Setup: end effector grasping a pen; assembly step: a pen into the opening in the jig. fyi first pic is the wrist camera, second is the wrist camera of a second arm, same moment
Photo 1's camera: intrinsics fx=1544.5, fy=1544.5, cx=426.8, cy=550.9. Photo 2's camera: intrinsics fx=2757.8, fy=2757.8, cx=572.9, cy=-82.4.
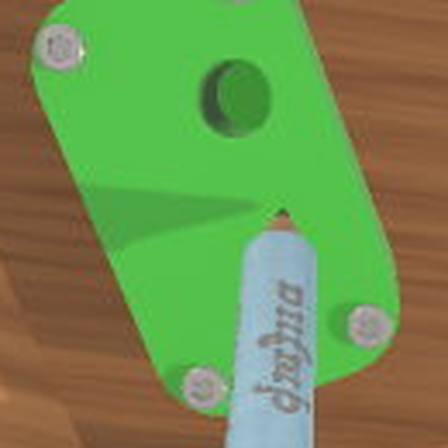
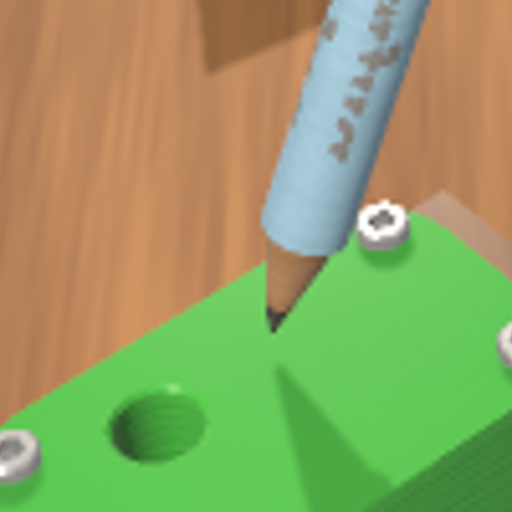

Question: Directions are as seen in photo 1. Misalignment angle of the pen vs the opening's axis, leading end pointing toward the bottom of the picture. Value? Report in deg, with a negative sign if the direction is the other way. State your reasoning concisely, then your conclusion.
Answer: Leading end at (283, 211)
50 mm back along its center line: (270, 425)
If it were straight, that would be at (256, 258)
The difference has a component of 173.7 px toward the bottom of the picture
At about 9.05 px/mm, that's 173.7 / 9.05 = 19.2 mm
Its rear end leans asin(19.2 / 50) = 23° that way, so its leading end points toward the top of the picture
So: -23
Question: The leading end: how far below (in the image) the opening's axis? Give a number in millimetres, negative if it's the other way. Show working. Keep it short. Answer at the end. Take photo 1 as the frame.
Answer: Leading end at (283, 211), opening at (233, 100)
Gap along the axis ≈ 2.1 mm
Pushed straight in, it lands at (283, 210)
Its miss has a component of 109.5 px toward the bottom of the picture
Scale that way ≈ 7.51 px/mm
Offset = 109.5 / 7.51 = 14.6 mm
So: 14.6
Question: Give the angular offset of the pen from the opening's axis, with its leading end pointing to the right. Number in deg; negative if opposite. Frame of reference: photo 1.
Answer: -1
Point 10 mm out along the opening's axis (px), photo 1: (226, 103)
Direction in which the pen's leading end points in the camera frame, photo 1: [-0.04, -0.65, 0.76]
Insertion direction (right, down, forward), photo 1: [-0.03, -0.31, 0.95]
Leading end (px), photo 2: (271, 329)
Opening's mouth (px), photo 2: (158, 424)
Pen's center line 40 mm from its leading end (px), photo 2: (371, 26)
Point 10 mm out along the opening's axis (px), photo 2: (144, 358)
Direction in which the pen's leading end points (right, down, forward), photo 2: [-0.30, 0.84, 0.45]
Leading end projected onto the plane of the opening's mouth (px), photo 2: (274, 342)
